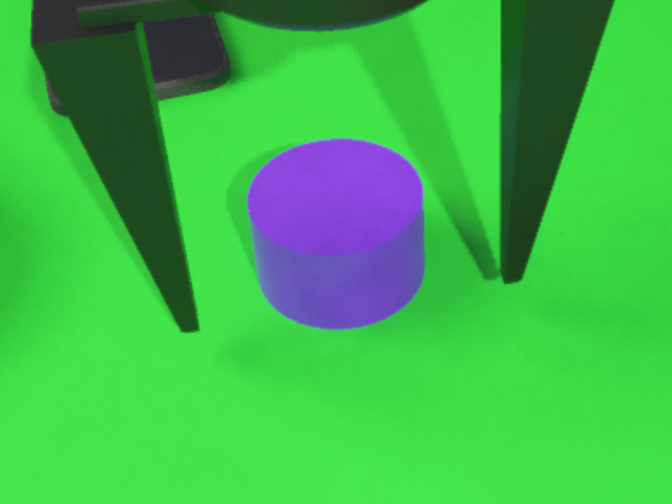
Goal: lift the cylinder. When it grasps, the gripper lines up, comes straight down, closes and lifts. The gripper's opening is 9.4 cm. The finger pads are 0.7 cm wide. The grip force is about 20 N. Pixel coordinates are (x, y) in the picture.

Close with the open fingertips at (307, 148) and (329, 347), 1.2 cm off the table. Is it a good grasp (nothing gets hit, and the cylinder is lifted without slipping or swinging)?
Yes.
